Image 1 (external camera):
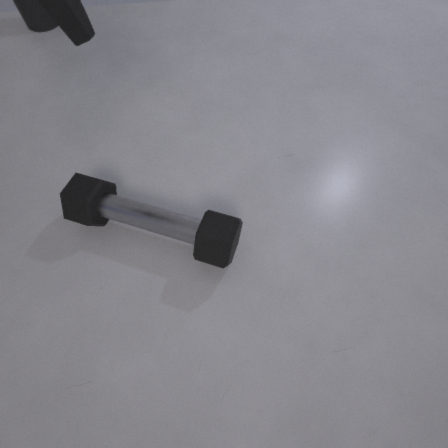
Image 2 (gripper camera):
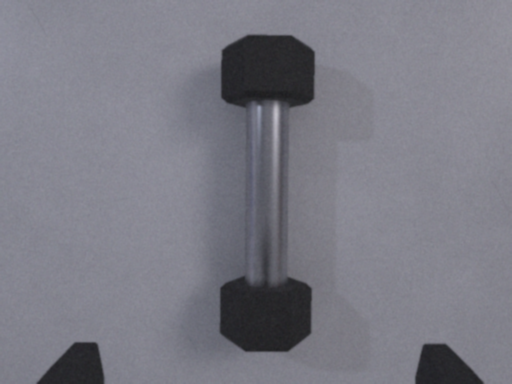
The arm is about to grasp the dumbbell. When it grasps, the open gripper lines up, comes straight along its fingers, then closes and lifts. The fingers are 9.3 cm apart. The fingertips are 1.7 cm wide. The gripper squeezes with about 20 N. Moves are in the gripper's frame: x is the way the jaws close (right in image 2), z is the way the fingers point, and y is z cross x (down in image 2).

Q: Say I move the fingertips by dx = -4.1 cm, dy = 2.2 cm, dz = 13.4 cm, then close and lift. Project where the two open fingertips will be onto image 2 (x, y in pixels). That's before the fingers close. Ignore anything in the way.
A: (103, 205) and (265, 206)

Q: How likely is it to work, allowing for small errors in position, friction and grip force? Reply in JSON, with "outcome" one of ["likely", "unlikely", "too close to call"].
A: {"outcome": "unlikely"}
